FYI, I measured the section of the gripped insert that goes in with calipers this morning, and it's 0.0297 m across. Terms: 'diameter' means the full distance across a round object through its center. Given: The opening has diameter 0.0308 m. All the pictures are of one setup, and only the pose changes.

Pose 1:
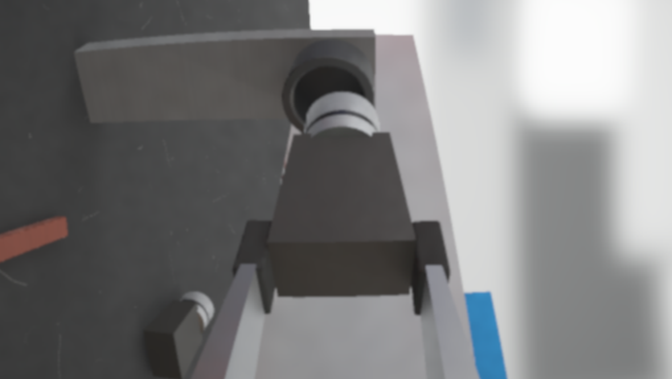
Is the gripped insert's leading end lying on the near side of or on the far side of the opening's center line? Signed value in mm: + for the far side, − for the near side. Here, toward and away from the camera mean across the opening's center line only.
+3.3
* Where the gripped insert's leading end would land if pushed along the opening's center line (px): (343, 109)
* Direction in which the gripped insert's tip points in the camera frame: [-0.03, -0.58, 0.81]

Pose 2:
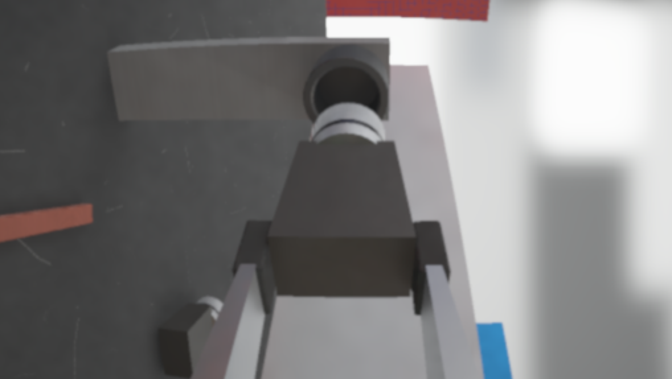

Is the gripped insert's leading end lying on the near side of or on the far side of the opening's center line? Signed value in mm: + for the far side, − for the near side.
+5.4
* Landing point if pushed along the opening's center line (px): (352, 111)
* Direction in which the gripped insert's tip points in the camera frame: [0.00, -0.51, 0.86]

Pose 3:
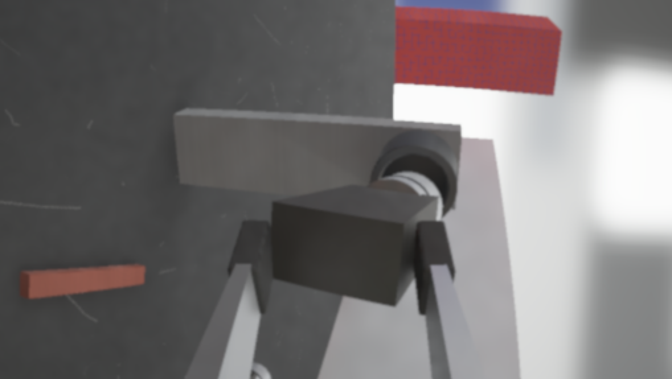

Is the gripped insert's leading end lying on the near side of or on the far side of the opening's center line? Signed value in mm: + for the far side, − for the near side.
+3.2
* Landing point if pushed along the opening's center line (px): (411, 194)
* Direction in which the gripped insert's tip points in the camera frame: [0.36, -0.07, 0.93]

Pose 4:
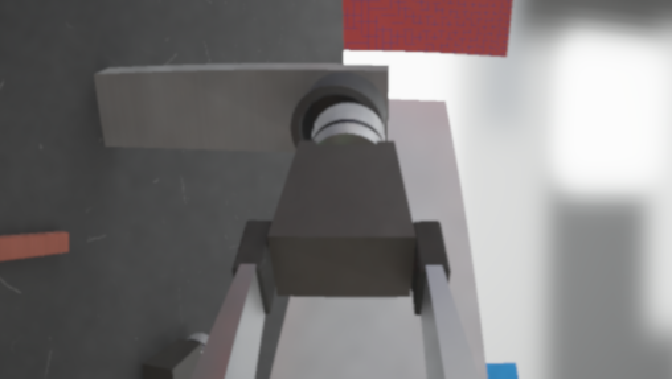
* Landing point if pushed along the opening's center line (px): (349, 131)
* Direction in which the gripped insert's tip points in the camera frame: [0.00, -0.51, 0.86]

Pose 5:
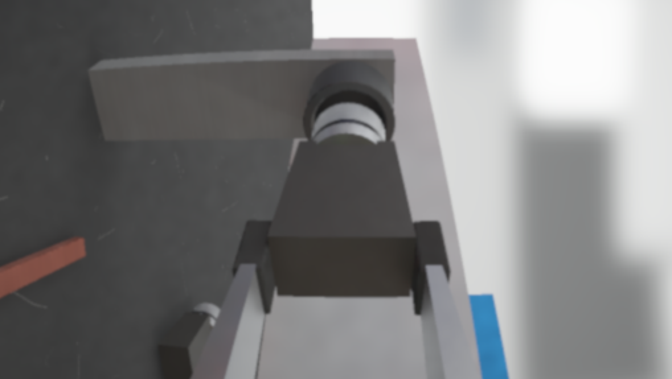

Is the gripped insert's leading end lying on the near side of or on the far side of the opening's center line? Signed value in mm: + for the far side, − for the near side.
0.0
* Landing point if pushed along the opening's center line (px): (349, 124)
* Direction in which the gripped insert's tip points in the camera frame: [0.00, -0.51, 0.86]
